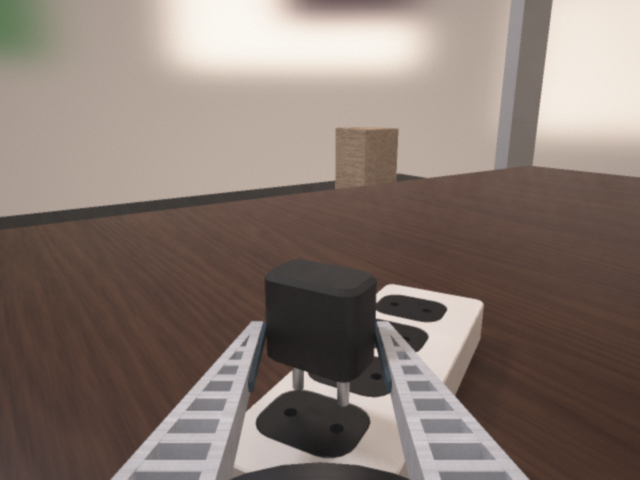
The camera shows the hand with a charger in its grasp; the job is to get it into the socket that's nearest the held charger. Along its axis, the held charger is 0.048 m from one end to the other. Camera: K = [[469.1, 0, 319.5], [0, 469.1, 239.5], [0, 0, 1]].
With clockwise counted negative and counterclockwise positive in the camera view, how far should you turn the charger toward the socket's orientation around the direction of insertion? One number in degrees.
+2°
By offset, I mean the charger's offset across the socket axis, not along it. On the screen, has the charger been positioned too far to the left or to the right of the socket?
It has been positioned too far to the right.
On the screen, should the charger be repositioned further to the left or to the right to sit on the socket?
It should be repositioned further to the left.
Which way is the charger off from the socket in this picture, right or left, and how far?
Right, 2.6 mm
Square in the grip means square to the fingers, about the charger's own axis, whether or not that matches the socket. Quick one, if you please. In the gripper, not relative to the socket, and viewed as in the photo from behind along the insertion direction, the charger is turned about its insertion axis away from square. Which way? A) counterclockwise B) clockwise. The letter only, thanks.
B
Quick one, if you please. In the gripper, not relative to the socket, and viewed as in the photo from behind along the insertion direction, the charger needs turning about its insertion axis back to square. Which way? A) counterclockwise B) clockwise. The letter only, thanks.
A
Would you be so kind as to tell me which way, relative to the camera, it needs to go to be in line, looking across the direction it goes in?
Toward the camera
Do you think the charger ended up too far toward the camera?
No
